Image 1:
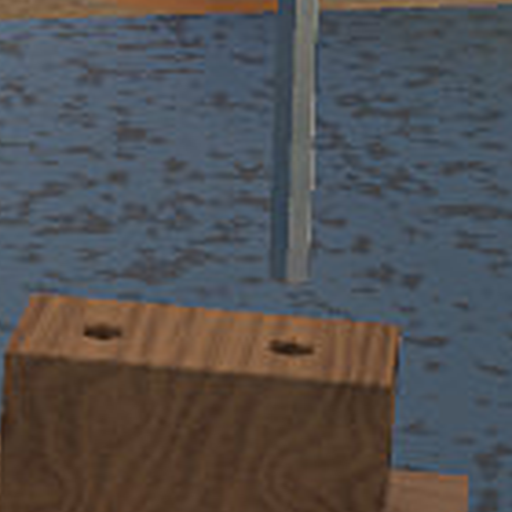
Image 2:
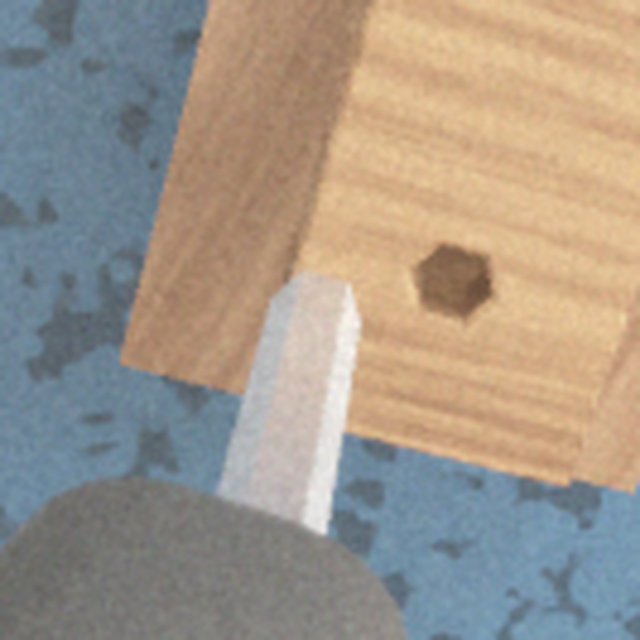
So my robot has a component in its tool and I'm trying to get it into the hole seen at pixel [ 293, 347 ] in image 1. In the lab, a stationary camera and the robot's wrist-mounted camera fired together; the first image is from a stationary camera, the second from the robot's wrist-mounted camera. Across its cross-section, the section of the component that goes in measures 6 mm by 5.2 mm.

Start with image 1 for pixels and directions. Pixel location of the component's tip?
x=288, y=279
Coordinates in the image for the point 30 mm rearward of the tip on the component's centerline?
x=295, y=65
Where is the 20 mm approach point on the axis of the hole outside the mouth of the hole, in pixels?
x=303, y=209
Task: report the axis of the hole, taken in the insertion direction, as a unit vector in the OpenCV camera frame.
[-0.06, 0.97, 0.22]
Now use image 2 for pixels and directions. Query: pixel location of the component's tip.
x=316, y=308
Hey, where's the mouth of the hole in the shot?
x=452, y=285
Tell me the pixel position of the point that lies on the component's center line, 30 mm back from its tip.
x=274, y=498
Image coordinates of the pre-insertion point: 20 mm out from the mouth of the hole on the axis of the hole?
x=451, y=396
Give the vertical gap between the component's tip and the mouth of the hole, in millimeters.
13 mm
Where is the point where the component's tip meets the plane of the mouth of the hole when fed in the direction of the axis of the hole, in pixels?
x=327, y=241
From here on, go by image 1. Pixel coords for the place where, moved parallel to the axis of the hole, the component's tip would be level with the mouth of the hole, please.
x=282, y=370
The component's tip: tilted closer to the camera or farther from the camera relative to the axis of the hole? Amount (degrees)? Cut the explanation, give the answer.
Farther, 1 deg
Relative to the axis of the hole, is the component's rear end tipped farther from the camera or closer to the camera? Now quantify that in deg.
Closer, 1 deg
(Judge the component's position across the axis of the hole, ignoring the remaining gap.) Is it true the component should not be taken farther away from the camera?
No
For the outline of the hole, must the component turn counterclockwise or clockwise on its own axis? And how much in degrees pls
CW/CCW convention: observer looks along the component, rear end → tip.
0 deg
